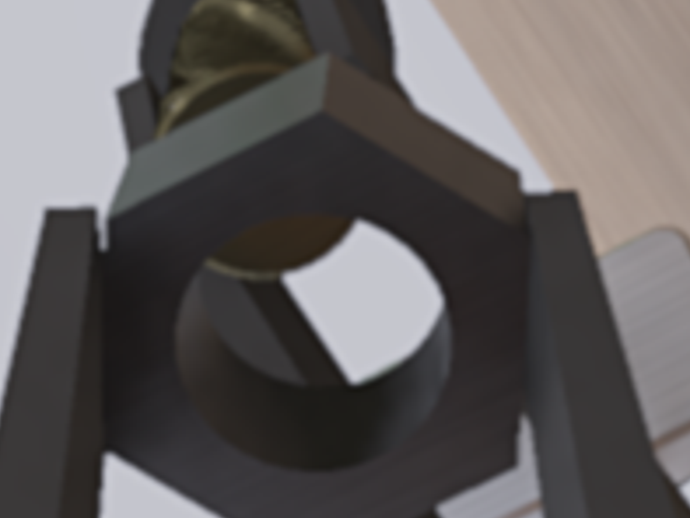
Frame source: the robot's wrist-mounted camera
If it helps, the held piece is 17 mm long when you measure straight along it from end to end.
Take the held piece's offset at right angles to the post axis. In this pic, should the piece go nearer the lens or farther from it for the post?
Nearer
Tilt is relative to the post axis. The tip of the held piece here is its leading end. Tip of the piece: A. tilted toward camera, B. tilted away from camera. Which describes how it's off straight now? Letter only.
A
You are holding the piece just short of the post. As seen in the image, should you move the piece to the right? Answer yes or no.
No
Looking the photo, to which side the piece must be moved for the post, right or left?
Left
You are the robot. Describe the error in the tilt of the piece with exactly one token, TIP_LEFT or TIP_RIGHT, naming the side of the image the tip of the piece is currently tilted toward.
TIP_RIGHT
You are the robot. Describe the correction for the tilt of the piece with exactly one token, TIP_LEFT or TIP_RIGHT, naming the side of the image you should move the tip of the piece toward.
TIP_LEFT
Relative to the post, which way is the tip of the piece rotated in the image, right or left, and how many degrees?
Right, 2.9 degrees
